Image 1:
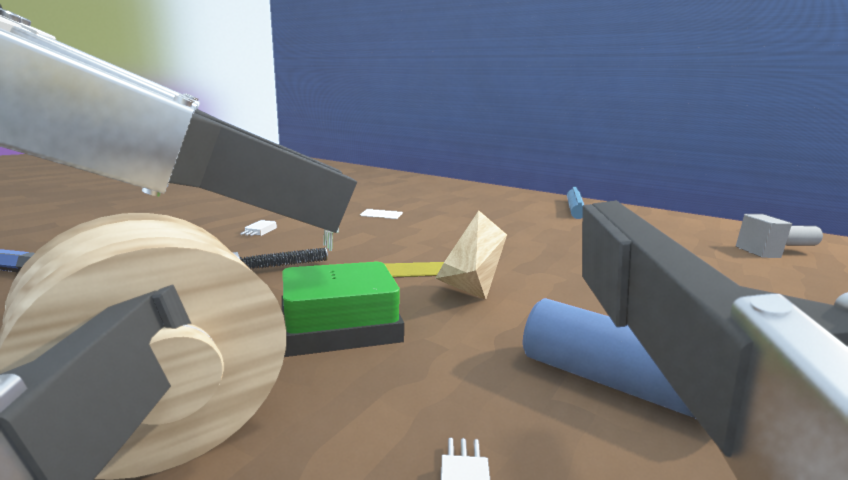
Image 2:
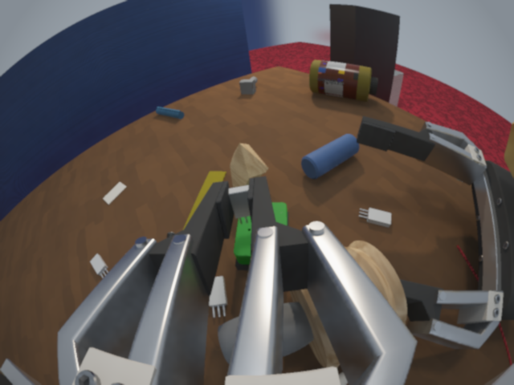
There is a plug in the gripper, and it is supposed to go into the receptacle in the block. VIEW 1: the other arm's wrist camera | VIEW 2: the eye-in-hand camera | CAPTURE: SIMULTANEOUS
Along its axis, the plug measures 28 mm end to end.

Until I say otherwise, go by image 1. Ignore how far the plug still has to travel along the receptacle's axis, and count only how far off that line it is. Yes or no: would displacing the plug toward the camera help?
Yes
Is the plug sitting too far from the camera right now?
Yes
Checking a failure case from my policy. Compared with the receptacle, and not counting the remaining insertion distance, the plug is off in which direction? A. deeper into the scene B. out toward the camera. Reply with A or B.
A
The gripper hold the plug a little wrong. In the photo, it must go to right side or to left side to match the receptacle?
Right side
